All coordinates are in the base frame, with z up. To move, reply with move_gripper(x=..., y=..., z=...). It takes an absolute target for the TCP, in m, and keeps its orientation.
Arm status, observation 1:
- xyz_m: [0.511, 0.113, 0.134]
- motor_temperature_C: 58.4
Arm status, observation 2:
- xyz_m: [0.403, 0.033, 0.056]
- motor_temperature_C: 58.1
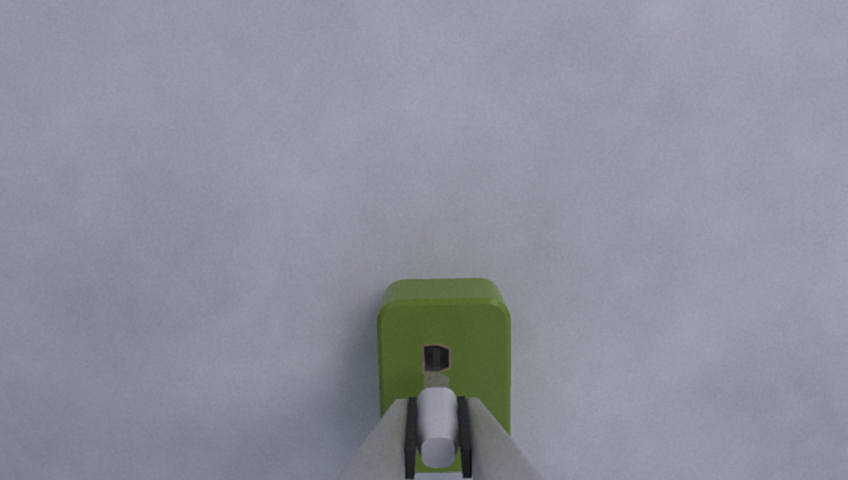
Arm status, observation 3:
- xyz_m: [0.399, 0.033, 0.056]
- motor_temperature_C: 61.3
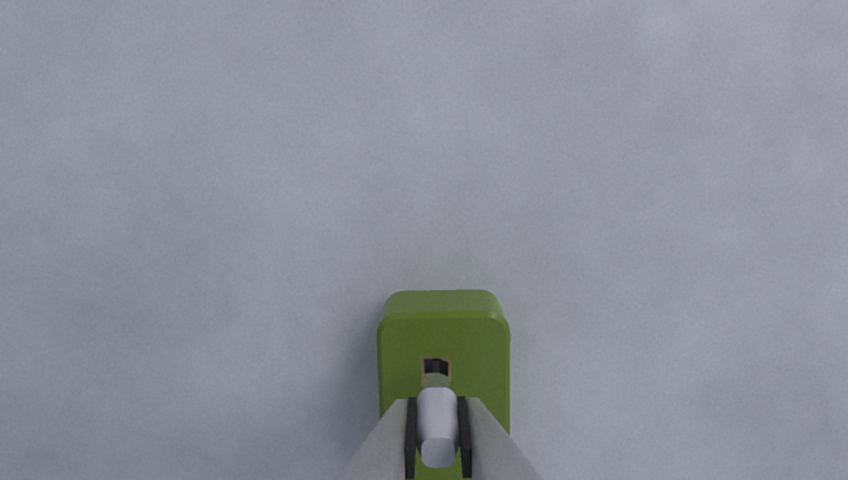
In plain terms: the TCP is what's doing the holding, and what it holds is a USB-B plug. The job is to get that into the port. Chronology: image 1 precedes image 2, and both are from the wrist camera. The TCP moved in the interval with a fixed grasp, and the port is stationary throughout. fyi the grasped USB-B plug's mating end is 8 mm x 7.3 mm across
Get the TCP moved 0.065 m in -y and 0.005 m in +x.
move_gripper(x=0.404, y=-0.032, z=0.056)
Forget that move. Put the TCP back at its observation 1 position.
move_gripper(x=0.511, y=0.113, z=0.134)
